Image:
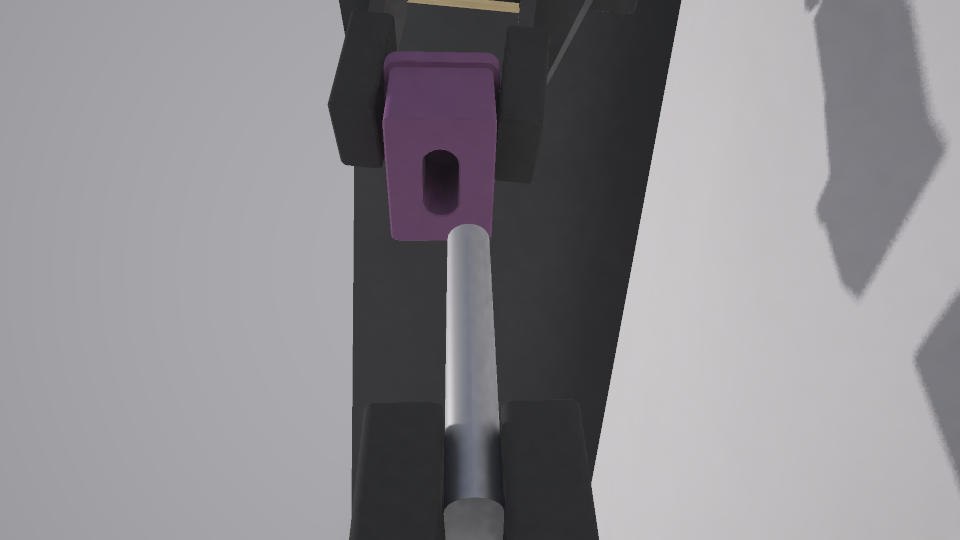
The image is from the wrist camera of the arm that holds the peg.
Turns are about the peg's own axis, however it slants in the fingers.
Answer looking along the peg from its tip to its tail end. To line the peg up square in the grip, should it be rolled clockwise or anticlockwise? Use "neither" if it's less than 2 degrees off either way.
neither
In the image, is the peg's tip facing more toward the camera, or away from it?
away
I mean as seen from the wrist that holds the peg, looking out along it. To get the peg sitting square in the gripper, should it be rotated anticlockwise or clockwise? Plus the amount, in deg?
0 degrees
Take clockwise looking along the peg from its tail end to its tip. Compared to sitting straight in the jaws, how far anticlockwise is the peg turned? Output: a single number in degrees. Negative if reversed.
0
